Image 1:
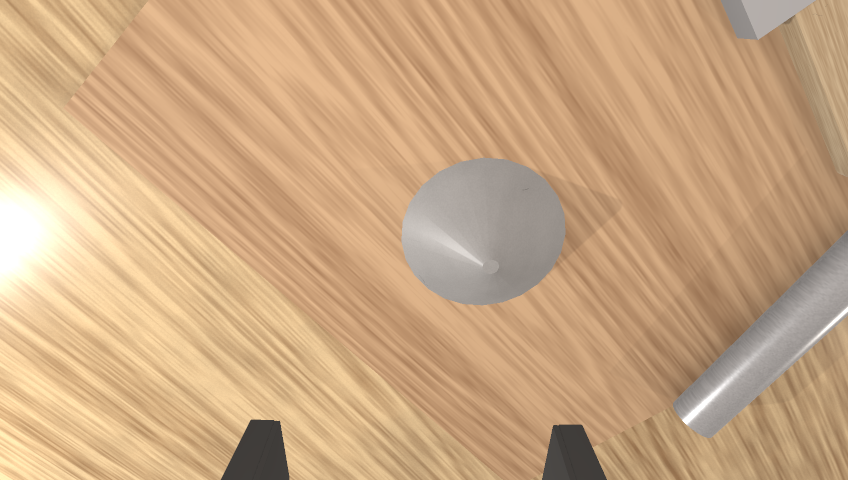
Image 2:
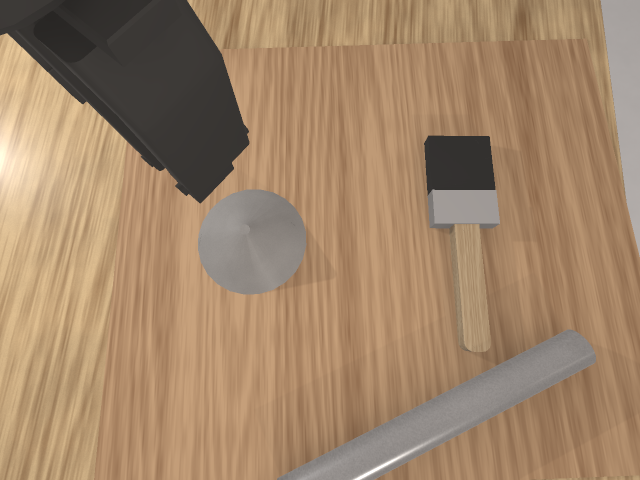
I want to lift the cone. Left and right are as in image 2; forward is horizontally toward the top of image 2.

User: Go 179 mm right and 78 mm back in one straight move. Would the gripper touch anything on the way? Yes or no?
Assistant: No
